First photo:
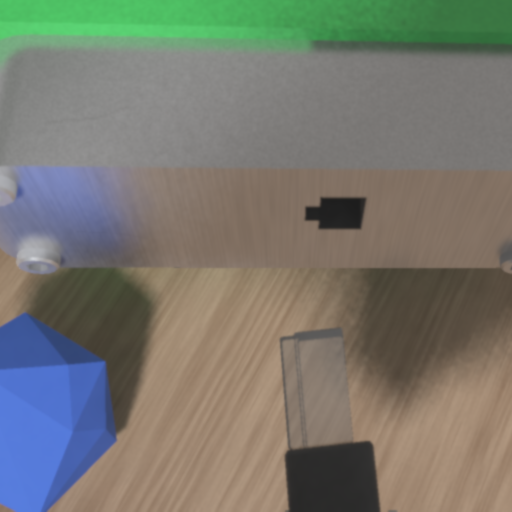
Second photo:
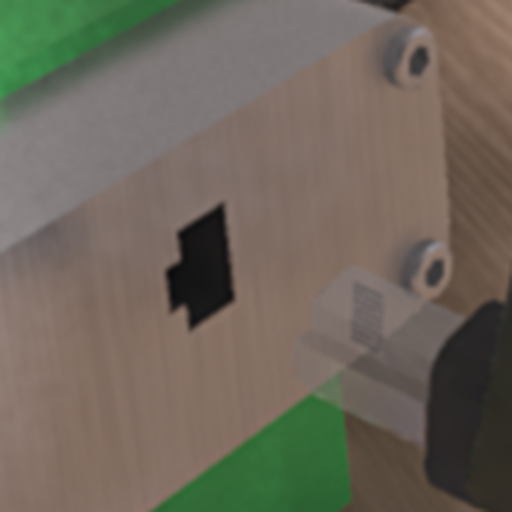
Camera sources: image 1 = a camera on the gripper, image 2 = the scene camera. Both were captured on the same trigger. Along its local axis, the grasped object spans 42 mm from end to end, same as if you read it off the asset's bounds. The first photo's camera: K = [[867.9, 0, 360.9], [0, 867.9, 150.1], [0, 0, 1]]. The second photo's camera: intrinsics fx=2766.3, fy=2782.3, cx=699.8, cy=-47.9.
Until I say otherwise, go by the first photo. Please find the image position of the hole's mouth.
(341,213)

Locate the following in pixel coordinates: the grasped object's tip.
(319,334)

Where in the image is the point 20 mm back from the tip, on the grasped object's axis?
(333,483)

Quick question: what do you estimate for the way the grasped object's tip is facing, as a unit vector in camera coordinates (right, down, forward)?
[-0.11, -0.94, 0.31]

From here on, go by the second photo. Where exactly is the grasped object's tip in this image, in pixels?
(328,327)

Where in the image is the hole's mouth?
(206,266)

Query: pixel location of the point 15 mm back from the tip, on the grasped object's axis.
(458,390)

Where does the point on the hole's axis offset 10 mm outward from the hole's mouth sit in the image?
(280,295)

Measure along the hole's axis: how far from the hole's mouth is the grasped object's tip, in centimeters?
1.97 cm

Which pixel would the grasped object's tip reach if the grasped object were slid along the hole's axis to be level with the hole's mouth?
(179,268)

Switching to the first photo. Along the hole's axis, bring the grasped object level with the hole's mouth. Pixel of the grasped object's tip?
(318,209)

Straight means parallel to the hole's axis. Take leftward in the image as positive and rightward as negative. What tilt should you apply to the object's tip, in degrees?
-5°

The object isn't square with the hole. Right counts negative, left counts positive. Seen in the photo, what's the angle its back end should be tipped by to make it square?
5°

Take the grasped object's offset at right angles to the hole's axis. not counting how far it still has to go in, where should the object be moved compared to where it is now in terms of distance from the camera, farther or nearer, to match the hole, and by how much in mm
farther, 1.9 mm

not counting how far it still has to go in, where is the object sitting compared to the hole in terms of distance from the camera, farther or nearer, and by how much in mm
nearer, 1.9 mm

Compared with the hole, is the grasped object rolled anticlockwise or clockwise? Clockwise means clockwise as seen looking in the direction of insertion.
Anticlockwise

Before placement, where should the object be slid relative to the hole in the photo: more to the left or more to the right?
It should be slid more to the right.

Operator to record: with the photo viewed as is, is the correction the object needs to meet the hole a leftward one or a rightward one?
Rightward

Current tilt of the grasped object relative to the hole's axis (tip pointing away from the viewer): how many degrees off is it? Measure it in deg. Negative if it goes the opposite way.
-10

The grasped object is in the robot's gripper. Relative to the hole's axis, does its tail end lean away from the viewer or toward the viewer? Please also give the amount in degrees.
Away, 10°
